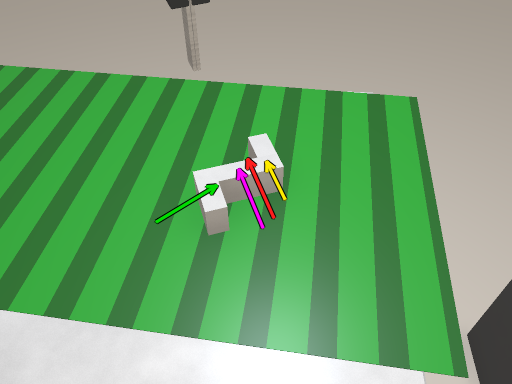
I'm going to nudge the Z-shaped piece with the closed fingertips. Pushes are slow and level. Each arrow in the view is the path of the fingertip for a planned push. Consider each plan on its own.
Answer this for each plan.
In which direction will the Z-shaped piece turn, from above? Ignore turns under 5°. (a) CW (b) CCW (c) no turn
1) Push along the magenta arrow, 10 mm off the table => b
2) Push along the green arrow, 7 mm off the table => a
